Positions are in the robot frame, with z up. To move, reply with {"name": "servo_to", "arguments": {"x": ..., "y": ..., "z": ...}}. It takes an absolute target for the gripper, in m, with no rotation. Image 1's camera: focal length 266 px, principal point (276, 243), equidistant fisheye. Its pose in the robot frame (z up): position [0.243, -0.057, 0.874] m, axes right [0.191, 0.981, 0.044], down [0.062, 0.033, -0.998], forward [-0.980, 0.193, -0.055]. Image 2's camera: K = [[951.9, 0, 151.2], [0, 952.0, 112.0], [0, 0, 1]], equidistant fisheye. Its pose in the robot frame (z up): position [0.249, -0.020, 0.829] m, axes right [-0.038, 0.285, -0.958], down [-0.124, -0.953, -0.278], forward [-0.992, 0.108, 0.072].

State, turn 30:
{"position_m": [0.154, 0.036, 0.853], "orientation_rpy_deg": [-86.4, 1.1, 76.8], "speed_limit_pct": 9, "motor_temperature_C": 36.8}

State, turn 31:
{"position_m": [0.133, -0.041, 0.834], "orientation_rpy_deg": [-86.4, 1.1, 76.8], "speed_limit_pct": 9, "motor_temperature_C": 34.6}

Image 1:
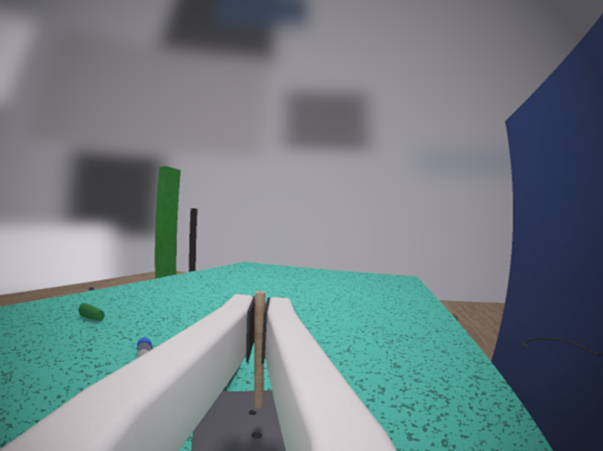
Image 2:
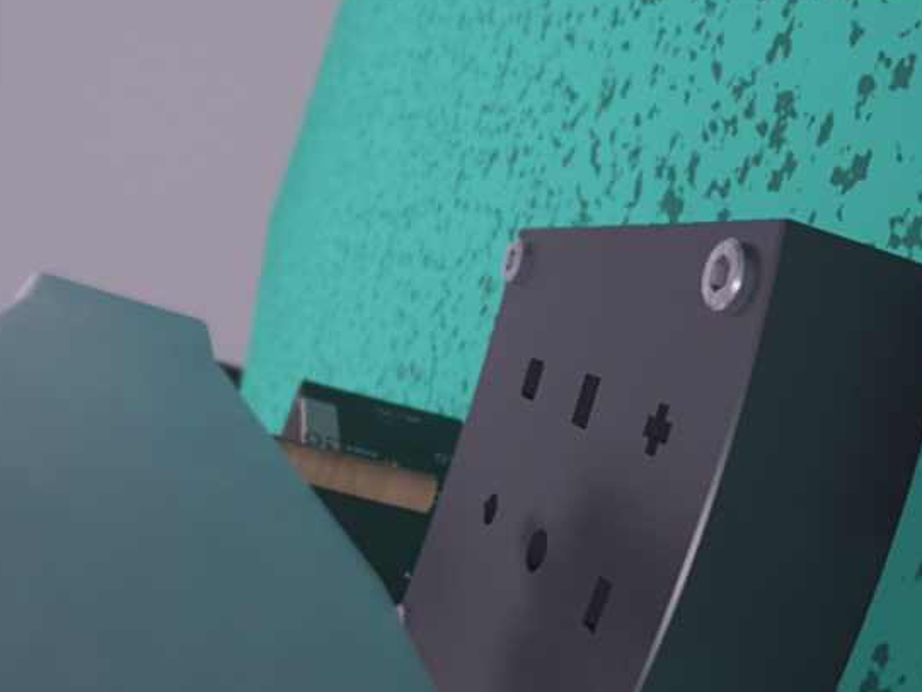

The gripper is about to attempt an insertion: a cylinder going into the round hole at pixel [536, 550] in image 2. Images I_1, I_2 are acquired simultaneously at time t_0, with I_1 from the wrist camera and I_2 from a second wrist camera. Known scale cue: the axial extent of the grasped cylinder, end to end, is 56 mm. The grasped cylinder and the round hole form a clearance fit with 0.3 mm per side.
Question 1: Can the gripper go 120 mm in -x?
{"name": "servo_to", "arguments": {"x": 0.013, "y": -0.041, "z": 0.834}}

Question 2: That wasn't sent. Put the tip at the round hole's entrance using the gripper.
{"name": "servo_to", "arguments": {"x": 0.142, "y": -0.043, "z": 0.822}}
